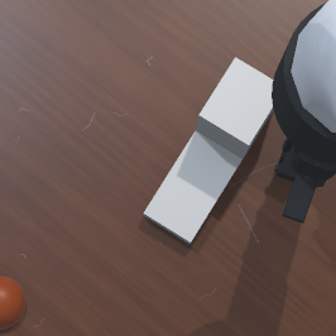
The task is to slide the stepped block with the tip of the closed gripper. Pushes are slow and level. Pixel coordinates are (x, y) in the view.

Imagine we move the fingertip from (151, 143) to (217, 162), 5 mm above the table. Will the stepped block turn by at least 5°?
Yes.
